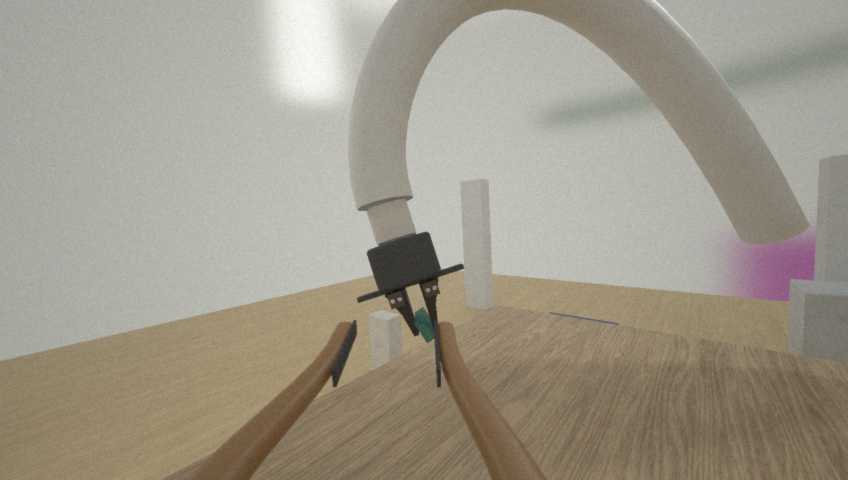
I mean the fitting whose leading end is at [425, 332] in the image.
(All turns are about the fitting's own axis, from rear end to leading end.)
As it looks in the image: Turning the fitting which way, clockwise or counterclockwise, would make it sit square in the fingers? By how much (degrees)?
clockwise, 16.4 degrees
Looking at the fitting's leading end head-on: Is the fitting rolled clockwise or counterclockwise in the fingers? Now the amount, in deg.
counterclockwise, 16.4 degrees
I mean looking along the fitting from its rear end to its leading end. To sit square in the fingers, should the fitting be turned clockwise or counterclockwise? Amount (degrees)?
counterclockwise, 16.4 degrees
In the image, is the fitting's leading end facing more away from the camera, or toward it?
toward
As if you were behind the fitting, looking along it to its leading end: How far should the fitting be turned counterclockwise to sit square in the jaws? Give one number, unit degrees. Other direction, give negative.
+16.4
